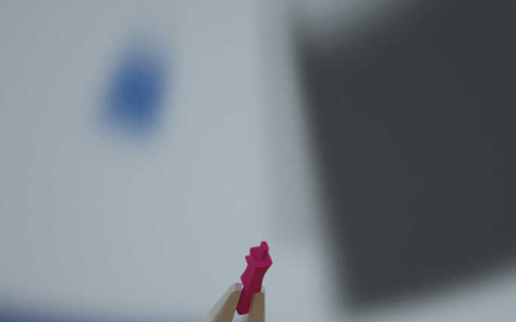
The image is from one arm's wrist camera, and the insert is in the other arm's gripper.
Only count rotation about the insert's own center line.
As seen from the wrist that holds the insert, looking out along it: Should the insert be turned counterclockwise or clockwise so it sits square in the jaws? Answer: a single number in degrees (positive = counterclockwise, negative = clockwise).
17

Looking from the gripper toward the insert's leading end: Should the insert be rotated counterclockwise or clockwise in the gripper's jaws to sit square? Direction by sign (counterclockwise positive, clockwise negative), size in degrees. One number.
17
